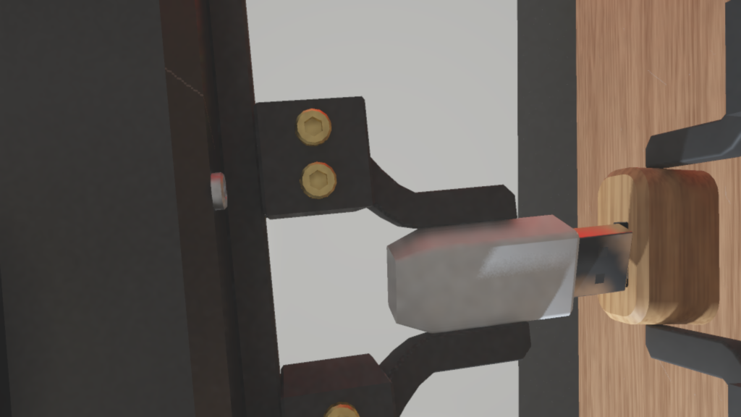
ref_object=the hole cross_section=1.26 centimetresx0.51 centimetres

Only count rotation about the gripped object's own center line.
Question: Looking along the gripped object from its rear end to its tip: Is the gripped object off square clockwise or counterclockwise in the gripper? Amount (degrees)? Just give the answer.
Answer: Clockwise, 22°
